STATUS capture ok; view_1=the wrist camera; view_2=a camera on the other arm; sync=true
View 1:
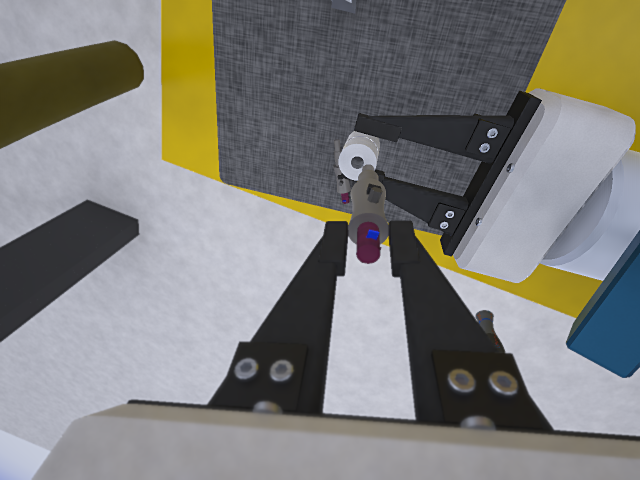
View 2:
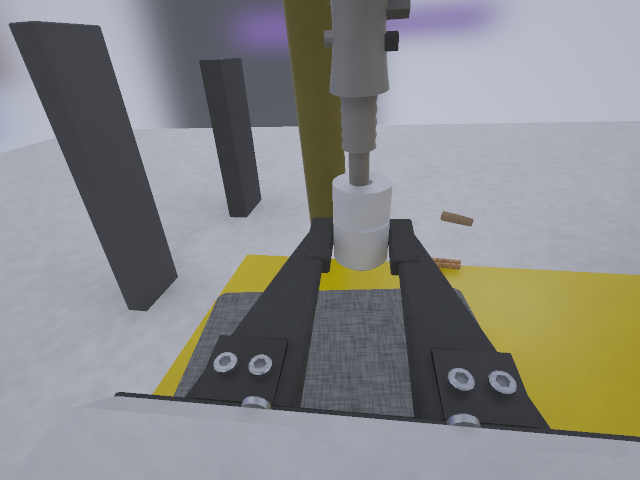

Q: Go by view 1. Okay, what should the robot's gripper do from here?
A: Swing the grasped fitting's back end 6° left, pivoting on its leading end. Move the grasped fitting 6.6 mm left and 1.2 mm to the near side. Then slide it straight in.
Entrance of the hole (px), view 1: (357, 162)
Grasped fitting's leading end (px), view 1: (368, 169)
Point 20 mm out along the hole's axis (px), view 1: (352, 177)
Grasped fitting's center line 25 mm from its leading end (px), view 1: (368, 191)
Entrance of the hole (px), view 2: (362, 181)
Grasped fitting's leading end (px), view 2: (359, 181)
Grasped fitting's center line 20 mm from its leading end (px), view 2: (359, 118)
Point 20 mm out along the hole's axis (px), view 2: (363, 121)
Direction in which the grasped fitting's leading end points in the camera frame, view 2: [0.07, 0.80, 0.60]
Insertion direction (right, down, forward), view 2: [0.04, 0.85, 0.52]
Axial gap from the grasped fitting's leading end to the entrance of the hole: 2.6 mm
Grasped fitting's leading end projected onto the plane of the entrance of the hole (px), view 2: (358, 189)
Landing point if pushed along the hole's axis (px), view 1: (368, 167)
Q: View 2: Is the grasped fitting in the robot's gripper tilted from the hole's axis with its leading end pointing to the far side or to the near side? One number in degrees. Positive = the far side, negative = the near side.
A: 6
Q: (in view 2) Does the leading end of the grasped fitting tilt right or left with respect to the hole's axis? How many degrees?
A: 1° right
